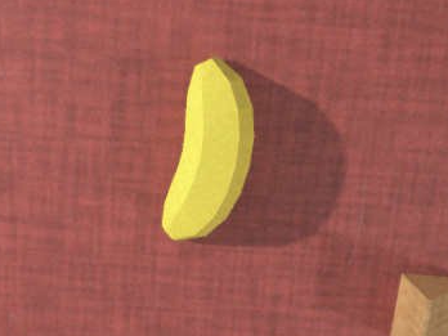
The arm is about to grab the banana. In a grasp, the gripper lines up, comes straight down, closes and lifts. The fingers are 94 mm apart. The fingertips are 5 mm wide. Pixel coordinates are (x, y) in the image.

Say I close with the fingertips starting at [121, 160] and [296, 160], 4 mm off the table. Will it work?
Yes
